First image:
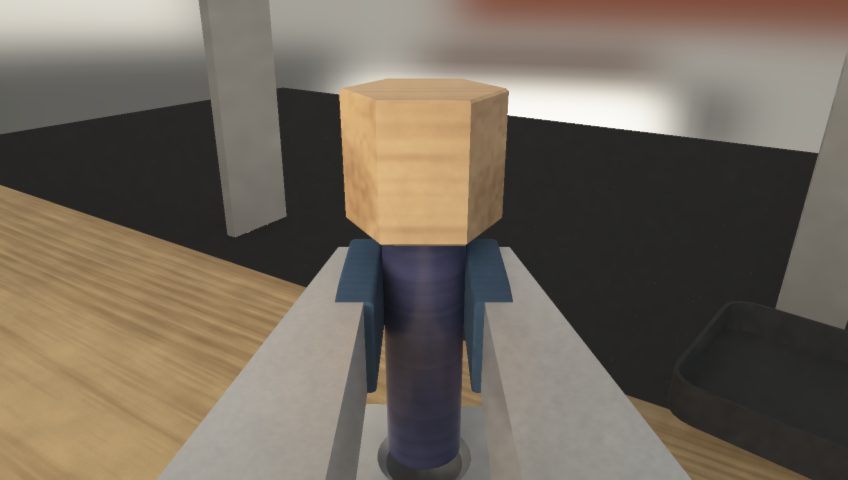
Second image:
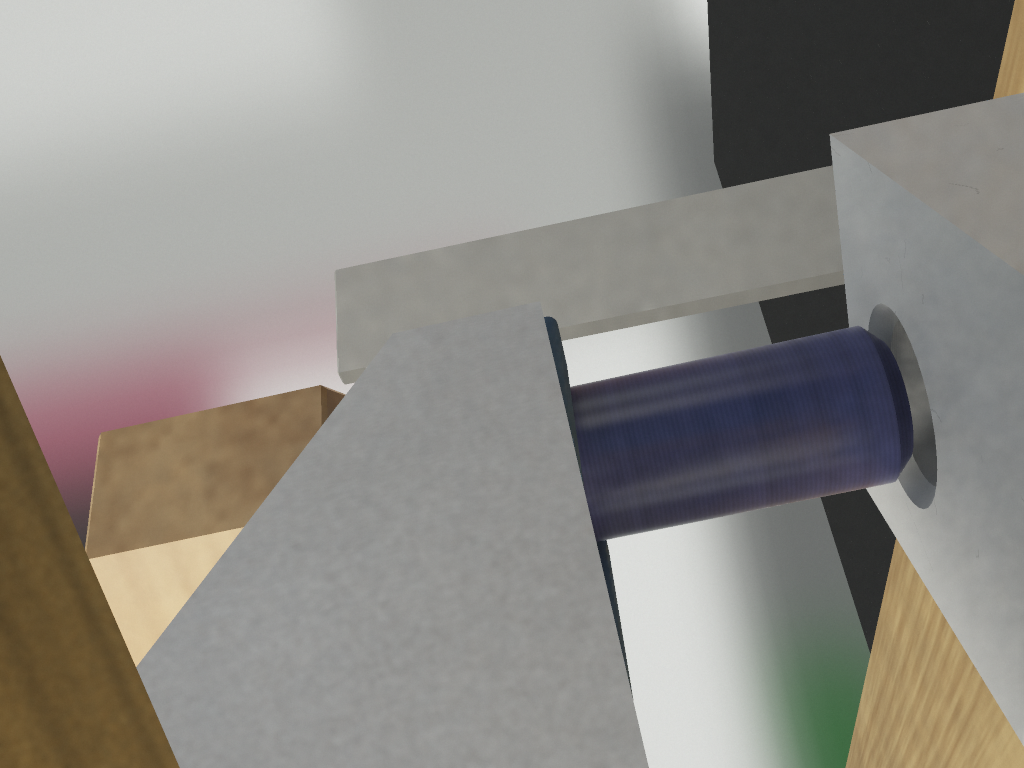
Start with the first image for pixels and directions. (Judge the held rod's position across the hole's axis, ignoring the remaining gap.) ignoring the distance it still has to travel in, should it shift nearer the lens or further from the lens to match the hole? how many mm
nearer the lens, 1.8 mm
